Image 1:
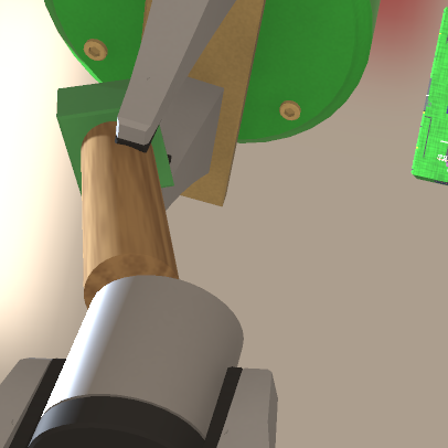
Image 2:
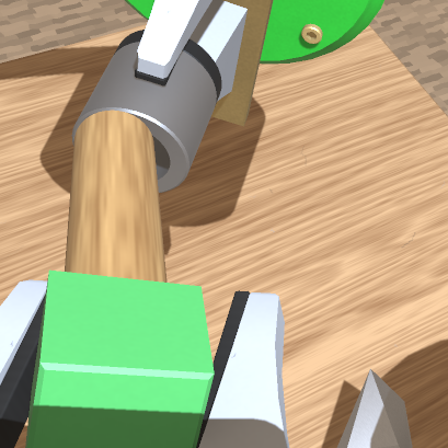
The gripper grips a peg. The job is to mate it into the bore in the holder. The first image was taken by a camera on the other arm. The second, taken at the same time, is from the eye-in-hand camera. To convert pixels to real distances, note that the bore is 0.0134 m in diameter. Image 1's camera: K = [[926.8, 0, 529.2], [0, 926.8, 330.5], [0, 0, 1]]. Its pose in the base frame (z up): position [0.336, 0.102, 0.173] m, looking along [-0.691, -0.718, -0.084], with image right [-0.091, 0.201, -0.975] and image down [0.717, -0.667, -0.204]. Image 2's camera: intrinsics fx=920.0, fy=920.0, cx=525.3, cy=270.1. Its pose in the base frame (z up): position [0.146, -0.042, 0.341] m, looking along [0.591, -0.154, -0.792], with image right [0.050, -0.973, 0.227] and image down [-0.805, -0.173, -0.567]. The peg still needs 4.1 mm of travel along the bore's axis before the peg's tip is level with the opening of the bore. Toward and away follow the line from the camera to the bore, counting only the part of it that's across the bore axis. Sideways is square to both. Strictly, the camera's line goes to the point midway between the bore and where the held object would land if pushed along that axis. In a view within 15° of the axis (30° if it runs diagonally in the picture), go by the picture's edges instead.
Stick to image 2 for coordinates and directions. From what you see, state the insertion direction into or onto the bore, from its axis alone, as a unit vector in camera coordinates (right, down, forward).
[0.03, -0.74, 0.67]

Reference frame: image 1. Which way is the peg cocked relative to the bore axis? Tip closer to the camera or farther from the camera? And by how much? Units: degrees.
24° closer

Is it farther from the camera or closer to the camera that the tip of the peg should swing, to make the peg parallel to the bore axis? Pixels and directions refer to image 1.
Farther

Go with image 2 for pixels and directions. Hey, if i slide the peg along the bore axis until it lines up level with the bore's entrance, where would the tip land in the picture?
(122, 128)

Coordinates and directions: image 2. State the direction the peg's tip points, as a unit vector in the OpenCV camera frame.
[-0.35, -0.51, 0.78]

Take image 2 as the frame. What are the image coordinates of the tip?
(114, 144)

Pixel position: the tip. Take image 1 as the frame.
(133, 294)

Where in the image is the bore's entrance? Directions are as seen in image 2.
(130, 154)

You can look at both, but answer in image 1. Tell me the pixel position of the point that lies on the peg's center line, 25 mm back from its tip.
(125, 221)

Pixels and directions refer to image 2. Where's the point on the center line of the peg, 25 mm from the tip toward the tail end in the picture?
(115, 213)

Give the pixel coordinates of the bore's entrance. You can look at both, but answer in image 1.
(168, 326)

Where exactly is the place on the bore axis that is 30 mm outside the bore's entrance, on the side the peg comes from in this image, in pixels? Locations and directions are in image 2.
(69, 283)

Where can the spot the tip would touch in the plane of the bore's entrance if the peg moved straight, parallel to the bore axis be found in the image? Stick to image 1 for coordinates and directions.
(124, 316)

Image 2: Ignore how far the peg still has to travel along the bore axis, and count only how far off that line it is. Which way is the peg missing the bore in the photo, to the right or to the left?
It's missing it to the left.

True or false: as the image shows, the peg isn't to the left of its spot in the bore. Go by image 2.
False
